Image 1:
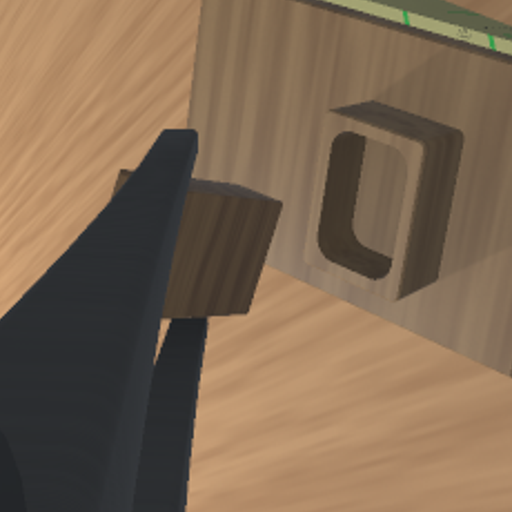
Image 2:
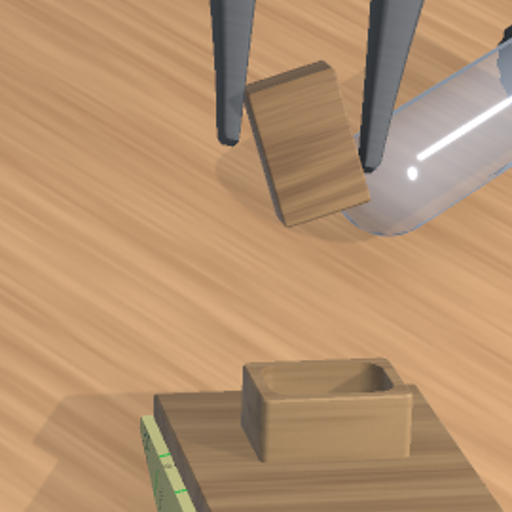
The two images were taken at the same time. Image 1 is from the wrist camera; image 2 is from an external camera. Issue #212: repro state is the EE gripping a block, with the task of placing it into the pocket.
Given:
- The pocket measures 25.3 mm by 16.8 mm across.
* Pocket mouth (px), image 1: (360, 205)
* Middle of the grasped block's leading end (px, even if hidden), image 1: (243, 248)
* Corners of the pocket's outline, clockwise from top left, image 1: (334, 125), (411, 153), (387, 286), (314, 254)
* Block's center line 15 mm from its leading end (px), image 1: (184, 246)
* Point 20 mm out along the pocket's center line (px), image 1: (290, 230)
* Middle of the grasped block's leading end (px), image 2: (324, 210)
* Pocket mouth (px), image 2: (326, 378)
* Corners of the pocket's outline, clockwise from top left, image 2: (256, 366), (378, 361), (398, 391), (273, 395)
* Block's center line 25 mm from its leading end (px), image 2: (291, 93)
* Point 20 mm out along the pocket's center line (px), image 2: (330, 285)
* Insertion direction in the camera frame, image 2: [0.00, 0.94, 0.33]
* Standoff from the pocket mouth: 34.9 mm
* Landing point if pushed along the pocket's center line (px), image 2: (317, 374)
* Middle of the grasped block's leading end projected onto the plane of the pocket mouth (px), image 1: (373, 202)

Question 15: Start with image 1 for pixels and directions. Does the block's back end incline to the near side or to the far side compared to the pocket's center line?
Near side

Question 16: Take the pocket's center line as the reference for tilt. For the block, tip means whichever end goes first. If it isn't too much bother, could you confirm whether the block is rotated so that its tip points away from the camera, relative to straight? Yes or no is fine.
Yes

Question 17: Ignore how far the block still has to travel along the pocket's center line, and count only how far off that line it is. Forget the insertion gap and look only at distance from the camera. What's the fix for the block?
Move it away from the camera.

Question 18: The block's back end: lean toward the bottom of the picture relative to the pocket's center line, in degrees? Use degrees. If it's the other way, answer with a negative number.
-12

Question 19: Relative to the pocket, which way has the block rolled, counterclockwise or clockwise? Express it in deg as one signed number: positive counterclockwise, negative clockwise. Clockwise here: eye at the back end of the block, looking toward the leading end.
0

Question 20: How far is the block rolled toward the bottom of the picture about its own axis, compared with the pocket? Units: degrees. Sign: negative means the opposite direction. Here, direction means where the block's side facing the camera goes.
0

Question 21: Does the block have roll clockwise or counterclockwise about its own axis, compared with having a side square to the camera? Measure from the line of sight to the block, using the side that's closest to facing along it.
Clockwise

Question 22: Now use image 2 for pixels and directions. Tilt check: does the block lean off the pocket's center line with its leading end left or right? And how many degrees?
Right, 17°

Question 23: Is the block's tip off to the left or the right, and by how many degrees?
The right, 17°
